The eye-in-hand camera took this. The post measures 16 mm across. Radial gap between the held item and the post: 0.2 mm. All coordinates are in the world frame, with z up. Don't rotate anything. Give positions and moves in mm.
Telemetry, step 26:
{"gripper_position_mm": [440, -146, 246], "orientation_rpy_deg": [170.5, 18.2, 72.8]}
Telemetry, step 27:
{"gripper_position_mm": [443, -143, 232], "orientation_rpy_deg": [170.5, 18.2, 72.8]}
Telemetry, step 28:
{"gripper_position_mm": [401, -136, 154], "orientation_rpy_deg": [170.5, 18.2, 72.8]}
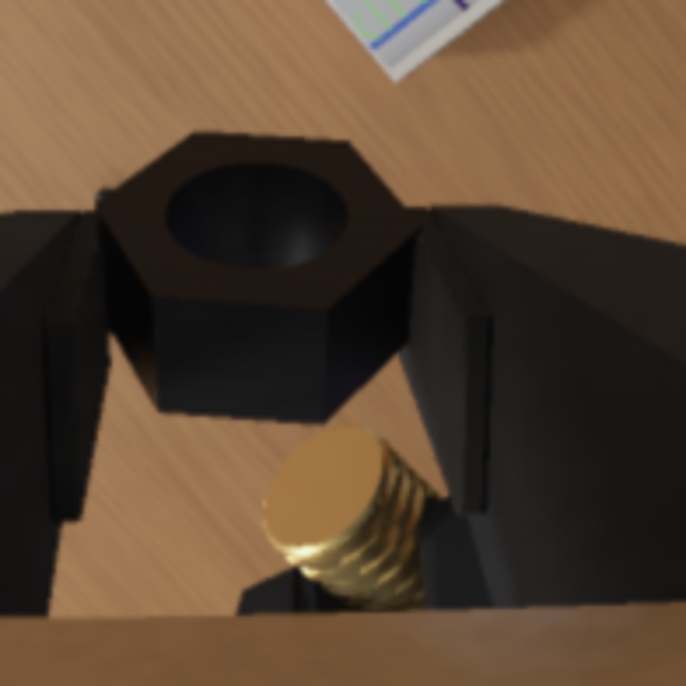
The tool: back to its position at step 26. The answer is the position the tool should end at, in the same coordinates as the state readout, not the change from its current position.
[440, -146, 246]
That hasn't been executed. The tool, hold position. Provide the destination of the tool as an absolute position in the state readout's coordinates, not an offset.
[401, -136, 154]
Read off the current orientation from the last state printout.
[170.5, 18.2, 72.8]
